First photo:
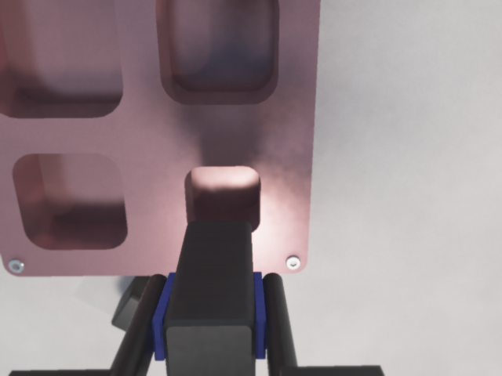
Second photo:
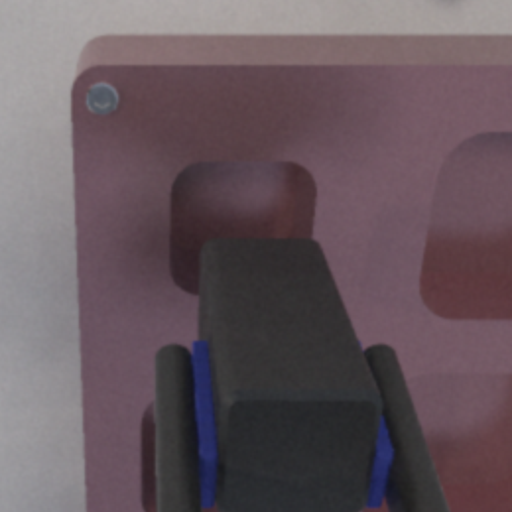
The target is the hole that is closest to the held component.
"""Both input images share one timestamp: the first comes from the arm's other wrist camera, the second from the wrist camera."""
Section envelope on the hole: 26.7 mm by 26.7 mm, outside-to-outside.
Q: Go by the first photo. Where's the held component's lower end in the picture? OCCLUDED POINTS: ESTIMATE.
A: [219, 247]
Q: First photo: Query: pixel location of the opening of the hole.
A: [223, 202]
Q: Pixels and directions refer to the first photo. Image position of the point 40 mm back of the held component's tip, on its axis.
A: [211, 339]
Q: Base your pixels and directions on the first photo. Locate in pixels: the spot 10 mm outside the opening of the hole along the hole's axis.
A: [222, 214]
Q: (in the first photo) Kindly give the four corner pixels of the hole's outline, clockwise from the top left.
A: [183, 167], [261, 166], [260, 235], [187, 235]
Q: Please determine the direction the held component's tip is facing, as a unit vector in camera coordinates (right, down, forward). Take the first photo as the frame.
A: [-0.02, -0.39, 0.92]
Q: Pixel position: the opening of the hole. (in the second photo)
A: [241, 231]
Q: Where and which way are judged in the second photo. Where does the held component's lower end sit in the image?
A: [257, 291]
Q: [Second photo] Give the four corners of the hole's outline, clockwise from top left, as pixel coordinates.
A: [171, 161], [320, 161], [306, 295], [168, 295]
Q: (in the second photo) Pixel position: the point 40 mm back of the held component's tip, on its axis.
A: [290, 432]
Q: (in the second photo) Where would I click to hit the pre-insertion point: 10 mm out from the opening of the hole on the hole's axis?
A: [246, 252]
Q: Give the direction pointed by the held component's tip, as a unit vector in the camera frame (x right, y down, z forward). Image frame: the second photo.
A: [0.00, -0.53, 0.85]
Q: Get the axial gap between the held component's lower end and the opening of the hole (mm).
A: 29.1 mm
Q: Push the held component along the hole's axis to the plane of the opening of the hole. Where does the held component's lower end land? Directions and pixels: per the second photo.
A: [241, 222]
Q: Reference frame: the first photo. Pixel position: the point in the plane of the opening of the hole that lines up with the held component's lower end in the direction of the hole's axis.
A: [223, 206]
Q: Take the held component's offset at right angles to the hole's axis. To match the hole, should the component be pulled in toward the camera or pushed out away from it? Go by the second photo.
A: Pushed out
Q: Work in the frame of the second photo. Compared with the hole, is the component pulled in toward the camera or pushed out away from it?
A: Pulled in
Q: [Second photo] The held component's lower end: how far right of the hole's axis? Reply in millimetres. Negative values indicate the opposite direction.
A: +0.4
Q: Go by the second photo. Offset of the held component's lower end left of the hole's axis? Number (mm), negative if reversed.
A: -0.4
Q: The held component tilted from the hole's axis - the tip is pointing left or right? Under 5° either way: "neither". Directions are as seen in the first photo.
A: neither
